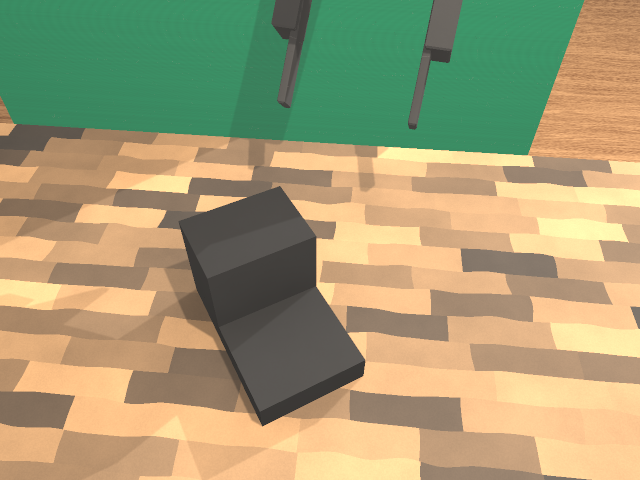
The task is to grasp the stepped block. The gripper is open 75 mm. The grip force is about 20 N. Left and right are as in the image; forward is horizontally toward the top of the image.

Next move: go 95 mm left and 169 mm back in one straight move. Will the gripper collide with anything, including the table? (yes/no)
no
